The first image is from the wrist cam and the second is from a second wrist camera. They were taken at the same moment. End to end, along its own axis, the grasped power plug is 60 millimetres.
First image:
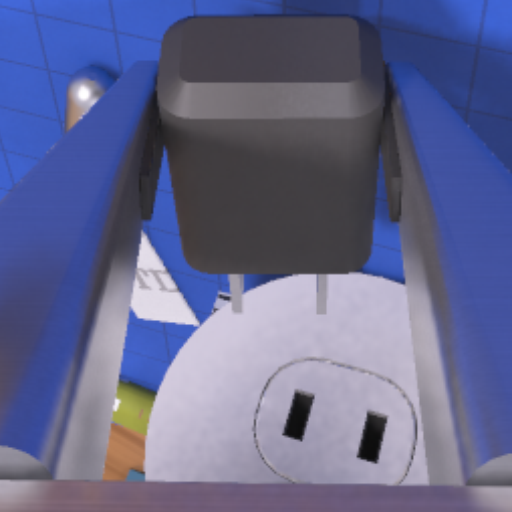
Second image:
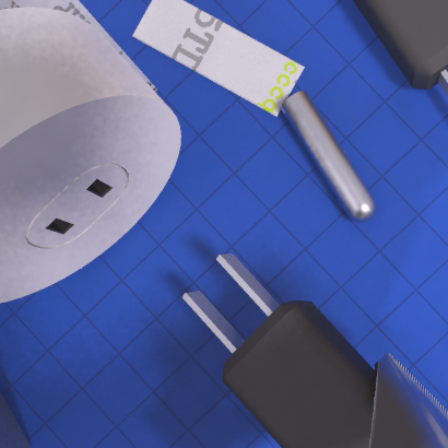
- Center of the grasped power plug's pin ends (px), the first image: (279, 295)
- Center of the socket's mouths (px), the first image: (335, 425)
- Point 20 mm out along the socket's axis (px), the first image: (338, 369)
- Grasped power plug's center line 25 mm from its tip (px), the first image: (276, 209)
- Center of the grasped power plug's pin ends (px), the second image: (206, 274)
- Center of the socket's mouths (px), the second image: (79, 207)
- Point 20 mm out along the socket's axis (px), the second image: (137, 271)
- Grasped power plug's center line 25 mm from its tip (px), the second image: (278, 353)
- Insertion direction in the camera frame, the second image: [-0.68, -0.73, 0.04]
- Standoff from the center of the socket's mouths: 30.4 mm
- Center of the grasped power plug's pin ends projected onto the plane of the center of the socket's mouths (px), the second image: (120, 180)
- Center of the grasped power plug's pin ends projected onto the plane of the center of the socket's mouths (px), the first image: (281, 385)
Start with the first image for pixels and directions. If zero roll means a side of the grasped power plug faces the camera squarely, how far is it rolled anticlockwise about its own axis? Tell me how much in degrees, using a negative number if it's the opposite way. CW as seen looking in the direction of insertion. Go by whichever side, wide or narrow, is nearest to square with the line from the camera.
-2.6
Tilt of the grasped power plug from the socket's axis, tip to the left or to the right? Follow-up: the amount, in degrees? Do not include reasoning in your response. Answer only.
0.5° right
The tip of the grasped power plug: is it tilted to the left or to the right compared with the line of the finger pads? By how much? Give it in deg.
0.8° right
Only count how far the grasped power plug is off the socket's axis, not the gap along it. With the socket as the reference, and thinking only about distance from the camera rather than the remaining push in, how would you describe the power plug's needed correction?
Closer to the camera
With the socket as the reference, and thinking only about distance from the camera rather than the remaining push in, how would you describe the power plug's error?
Further from the camera than the target
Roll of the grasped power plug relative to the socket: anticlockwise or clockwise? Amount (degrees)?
15.9° anticlockwise
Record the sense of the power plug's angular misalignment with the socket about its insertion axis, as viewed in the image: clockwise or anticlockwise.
anticlockwise
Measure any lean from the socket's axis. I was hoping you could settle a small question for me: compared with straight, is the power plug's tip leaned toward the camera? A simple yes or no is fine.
No
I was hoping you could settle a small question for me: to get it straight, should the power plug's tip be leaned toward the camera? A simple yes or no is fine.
Yes
